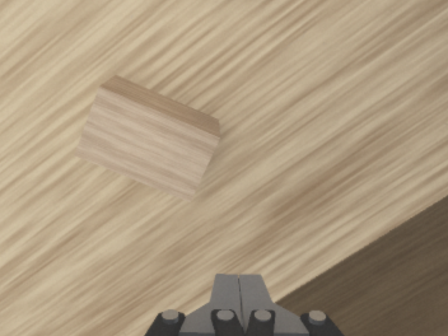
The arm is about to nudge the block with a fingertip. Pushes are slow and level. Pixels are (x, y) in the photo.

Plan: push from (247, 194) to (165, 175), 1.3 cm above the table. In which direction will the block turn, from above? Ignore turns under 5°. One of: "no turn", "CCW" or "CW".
CW

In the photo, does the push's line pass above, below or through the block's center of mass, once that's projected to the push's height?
Below it

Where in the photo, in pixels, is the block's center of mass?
(151, 136)

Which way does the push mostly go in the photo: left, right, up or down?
left
